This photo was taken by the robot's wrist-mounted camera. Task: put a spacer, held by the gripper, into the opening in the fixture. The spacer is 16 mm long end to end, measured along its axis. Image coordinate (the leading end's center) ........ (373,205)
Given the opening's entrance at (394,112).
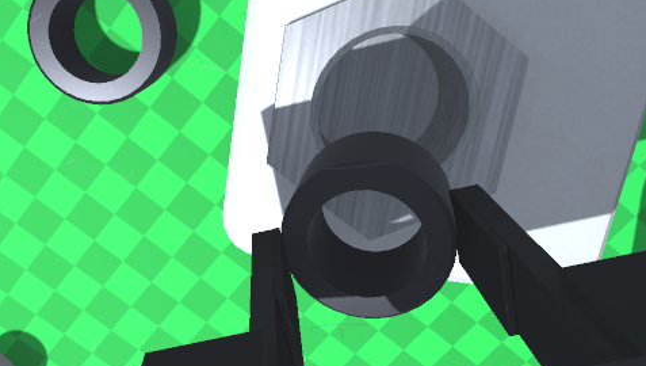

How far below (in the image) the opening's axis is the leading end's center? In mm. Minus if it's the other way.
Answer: +15.4
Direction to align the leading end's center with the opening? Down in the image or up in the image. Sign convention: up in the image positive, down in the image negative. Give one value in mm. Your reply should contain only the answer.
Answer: +15.4
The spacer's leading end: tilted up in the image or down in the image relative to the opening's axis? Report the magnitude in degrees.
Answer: Up, 5°
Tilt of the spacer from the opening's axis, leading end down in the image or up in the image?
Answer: Up
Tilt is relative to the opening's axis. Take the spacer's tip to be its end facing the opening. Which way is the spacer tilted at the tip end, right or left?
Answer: Right
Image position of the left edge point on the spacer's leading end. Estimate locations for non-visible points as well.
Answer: (298,198)
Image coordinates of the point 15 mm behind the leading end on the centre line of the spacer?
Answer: (366,241)
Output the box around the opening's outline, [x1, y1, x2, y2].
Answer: [317, 33, 471, 186]
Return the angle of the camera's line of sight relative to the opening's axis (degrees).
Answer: 14°
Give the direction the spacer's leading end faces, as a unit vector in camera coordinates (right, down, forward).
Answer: [0.24, -0.36, 0.90]
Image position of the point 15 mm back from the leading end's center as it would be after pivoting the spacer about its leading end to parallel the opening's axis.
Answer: (388,234)
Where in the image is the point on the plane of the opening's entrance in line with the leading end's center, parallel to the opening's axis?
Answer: (368,196)
